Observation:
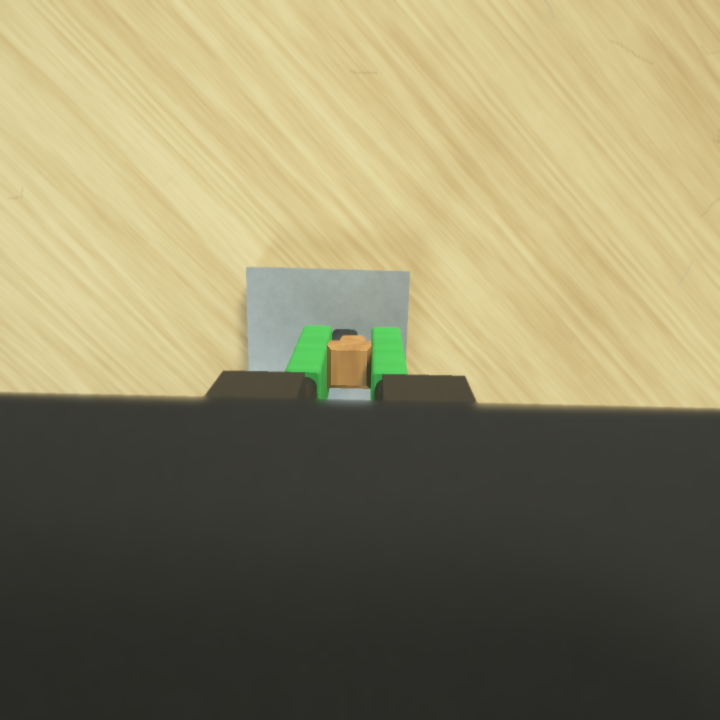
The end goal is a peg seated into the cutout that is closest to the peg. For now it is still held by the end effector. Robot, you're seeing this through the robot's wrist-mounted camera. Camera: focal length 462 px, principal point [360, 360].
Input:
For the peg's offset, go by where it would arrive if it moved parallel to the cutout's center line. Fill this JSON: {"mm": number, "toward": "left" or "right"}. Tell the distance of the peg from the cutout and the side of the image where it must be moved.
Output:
{"mm": 3.2, "toward": "left"}
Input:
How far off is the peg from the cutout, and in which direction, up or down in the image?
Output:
1.1 mm up
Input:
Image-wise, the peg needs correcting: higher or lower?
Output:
Lower
